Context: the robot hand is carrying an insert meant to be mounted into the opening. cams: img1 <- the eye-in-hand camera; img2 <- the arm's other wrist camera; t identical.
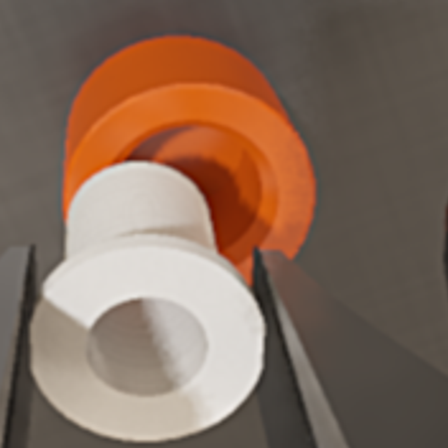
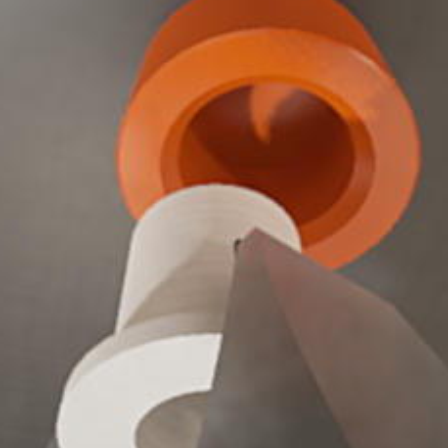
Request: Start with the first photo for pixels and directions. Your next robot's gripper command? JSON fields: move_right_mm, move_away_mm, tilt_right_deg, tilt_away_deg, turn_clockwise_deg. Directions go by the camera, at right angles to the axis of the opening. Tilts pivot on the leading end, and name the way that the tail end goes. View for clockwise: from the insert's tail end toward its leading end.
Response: {"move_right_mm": 7.4, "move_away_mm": 2.8, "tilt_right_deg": 1, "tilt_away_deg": -2, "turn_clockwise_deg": 0}
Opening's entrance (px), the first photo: (189, 202)
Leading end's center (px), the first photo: (138, 225)
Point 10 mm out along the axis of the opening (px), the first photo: (199, 245)
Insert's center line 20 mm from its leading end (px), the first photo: (146, 343)
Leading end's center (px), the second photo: (215, 251)
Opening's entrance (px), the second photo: (266, 171)
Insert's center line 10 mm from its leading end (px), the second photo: (215, 328)
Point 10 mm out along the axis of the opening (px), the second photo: (272, 227)
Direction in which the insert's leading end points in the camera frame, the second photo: [0.00, -0.47, 0.88]
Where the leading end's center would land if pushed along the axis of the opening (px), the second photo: (217, 207)
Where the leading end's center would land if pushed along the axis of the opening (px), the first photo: (134, 192)

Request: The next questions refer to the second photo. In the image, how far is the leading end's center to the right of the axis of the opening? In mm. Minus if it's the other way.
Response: -6.0
